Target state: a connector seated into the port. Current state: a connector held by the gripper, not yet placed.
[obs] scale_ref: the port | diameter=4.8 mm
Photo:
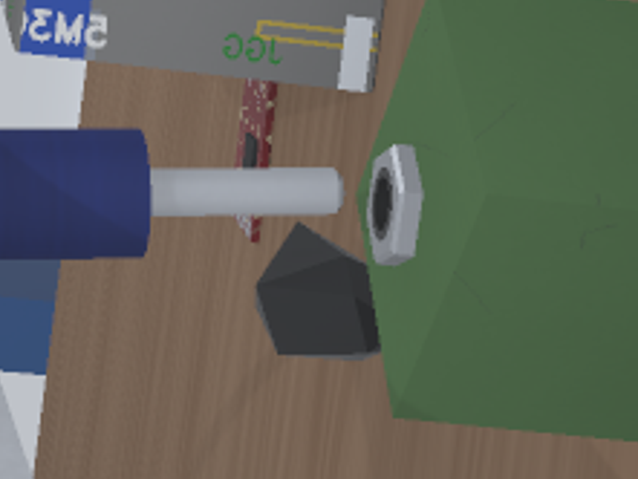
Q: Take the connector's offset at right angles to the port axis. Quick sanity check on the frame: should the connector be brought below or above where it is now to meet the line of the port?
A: Below
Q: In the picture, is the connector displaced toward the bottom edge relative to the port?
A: No
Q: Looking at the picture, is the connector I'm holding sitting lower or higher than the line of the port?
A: higher
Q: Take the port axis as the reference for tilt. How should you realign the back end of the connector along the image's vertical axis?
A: Tilt it up
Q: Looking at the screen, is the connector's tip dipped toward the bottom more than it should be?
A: No
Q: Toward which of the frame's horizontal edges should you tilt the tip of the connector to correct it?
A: Toward the bottom edge
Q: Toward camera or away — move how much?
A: 2.0 mm away from the camera.
